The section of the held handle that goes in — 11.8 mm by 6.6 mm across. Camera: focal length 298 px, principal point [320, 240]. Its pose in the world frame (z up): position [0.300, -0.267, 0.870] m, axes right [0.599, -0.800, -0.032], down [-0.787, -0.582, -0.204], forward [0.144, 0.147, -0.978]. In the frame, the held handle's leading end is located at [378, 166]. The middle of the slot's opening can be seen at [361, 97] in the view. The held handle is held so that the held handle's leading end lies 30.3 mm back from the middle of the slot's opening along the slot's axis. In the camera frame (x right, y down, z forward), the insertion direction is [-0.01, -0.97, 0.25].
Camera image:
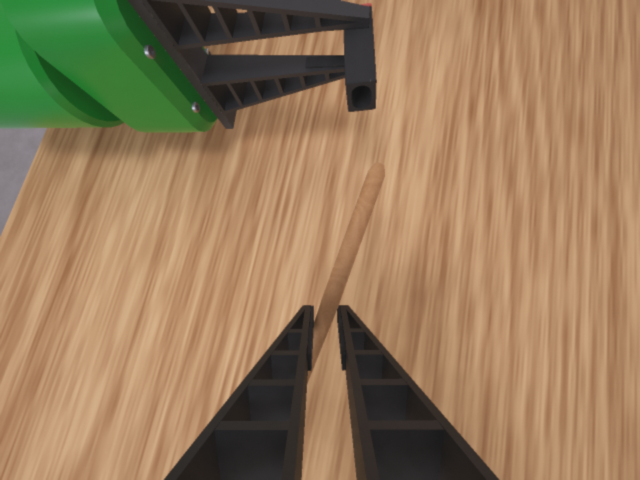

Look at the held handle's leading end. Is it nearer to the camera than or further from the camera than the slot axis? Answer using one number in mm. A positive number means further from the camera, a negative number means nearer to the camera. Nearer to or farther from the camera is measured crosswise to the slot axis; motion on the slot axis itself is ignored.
+1.9

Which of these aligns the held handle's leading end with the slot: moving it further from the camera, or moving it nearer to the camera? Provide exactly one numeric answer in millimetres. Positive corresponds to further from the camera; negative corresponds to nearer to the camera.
-1.9

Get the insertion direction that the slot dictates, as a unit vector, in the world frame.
[0.79, 0.61, -0.05]

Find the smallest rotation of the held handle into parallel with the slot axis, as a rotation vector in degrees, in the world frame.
[-5, 8, 21]

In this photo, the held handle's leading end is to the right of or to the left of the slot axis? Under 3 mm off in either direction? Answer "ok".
Right

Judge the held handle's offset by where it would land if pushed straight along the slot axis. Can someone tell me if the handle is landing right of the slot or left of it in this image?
It's landing right of it.

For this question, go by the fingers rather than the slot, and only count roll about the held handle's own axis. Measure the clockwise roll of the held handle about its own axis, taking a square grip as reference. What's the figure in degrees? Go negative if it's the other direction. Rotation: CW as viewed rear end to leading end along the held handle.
-2

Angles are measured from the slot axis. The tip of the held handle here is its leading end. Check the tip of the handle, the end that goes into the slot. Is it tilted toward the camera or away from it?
Toward the camera

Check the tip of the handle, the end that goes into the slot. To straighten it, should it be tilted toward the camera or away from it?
Away from it

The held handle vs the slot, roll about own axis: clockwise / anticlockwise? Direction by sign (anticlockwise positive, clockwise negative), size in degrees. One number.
-9

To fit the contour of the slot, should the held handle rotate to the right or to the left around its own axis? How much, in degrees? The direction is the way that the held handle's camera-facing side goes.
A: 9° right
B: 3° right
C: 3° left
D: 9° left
D

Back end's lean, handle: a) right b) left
b

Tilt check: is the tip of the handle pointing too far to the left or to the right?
right

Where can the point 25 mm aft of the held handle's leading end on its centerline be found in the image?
[356, 227]

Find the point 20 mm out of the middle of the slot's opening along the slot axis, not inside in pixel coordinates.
[363, 141]

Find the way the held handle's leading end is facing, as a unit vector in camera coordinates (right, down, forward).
[0.34, -0.94, 0.06]

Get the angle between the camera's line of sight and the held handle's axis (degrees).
70°

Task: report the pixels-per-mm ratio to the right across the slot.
2.5

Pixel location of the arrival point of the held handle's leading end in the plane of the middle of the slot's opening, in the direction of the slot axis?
[374, 98]

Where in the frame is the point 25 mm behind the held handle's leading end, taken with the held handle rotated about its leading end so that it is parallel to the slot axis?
[382, 228]

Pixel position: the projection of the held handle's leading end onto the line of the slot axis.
[364, 165]
